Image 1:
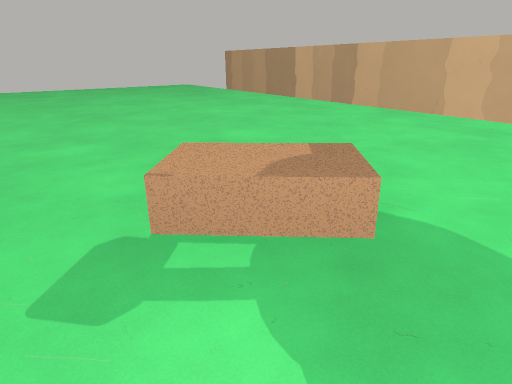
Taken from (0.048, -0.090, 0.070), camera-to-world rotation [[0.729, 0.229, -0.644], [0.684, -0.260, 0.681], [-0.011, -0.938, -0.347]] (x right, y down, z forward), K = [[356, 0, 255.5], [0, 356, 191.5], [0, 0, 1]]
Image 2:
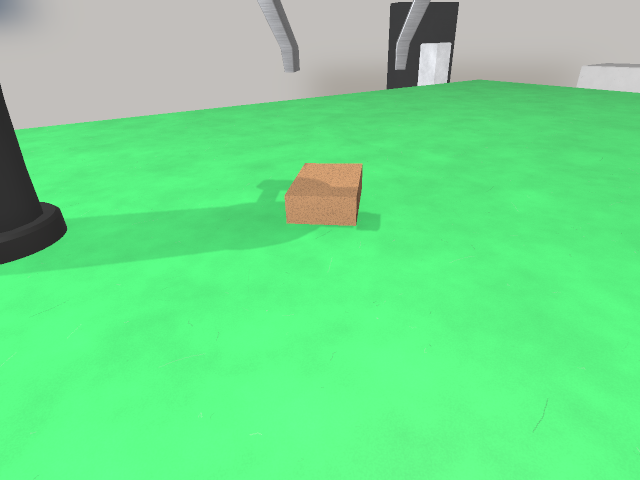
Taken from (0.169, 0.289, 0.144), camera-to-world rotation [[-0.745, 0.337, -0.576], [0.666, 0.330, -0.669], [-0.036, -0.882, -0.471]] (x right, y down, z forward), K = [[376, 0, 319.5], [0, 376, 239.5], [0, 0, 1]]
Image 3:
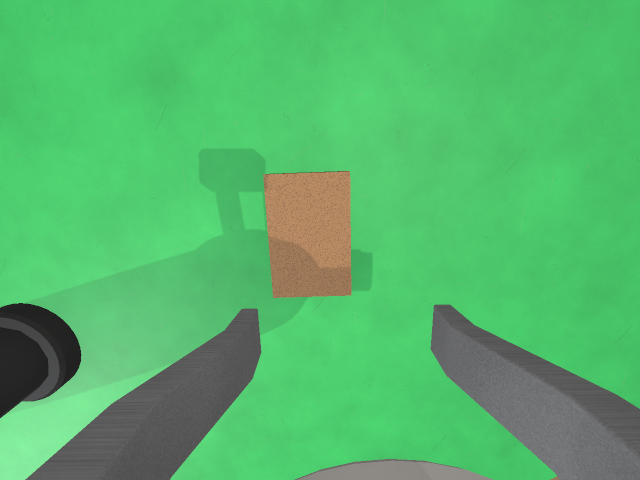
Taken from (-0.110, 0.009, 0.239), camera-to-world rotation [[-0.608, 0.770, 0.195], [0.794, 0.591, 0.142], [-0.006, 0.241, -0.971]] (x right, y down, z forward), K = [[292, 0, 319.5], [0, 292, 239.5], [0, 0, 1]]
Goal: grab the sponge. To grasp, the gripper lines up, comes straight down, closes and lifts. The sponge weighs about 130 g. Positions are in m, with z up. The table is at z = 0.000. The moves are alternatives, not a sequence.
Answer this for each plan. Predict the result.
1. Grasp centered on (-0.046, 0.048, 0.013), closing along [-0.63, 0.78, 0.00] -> It's held firmly, and lifts cleanly.
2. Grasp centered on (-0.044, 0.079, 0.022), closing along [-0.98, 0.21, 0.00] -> It slips out as the fingers close.
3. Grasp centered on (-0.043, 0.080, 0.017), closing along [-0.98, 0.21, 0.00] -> It slips out as the fingers close.
